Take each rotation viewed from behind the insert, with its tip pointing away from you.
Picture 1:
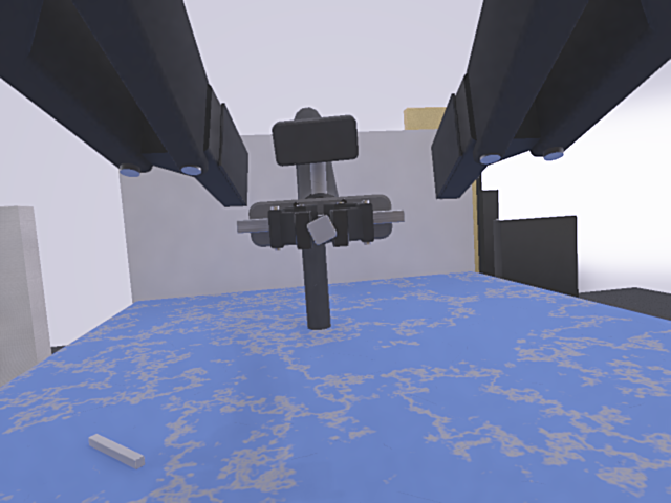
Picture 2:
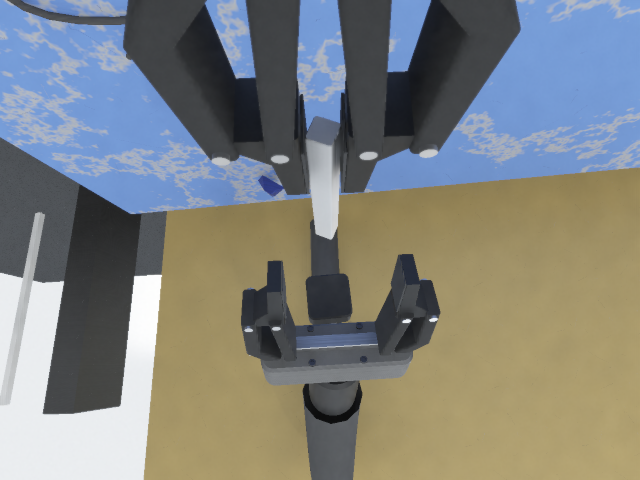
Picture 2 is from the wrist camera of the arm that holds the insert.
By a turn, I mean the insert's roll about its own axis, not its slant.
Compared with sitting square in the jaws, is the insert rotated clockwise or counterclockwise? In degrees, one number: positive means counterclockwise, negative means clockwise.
-23.5
